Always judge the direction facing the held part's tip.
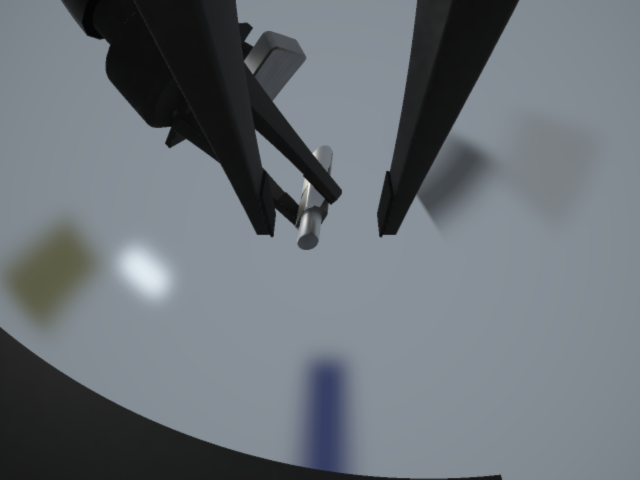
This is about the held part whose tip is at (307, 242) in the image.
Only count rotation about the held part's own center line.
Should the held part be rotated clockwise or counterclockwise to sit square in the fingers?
clockwise
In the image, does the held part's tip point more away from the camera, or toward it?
toward
